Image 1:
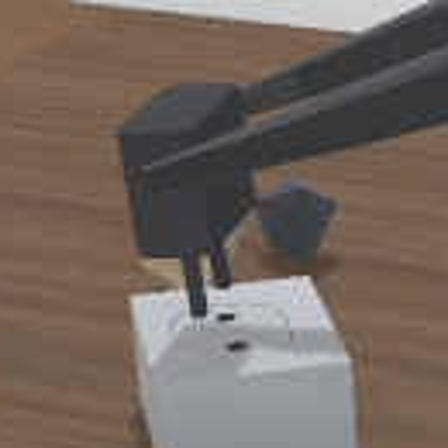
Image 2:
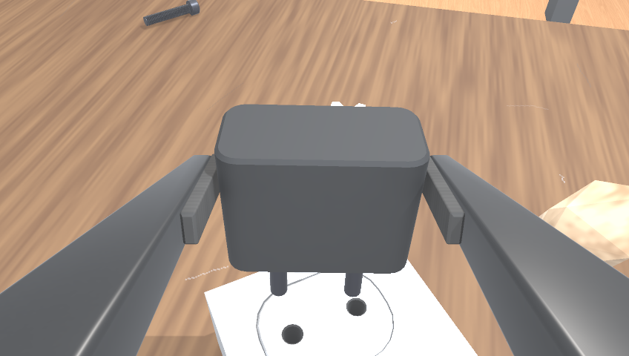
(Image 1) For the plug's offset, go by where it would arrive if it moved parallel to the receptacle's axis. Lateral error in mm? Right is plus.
-4.1 mm

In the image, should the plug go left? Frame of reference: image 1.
No

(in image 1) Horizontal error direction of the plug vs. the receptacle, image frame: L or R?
L

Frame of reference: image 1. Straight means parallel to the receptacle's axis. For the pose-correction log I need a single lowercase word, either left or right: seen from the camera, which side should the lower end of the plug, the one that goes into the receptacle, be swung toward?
left

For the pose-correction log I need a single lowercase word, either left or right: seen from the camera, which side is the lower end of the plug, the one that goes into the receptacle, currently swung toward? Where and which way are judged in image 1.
right

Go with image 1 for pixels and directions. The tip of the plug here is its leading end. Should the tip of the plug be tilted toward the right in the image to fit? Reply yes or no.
no

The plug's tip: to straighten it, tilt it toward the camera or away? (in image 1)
Away, by 2.4°.

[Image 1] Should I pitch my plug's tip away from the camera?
Yes.

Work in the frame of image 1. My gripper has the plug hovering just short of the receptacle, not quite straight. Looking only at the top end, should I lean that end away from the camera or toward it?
Toward the camera.

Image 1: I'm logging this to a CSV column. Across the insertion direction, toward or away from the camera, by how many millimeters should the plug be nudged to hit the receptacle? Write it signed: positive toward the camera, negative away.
-1.4

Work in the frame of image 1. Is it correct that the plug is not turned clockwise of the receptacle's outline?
No

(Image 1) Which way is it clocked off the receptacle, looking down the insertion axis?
Clockwise

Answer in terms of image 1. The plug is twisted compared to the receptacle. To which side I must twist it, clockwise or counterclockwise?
Counterclockwise
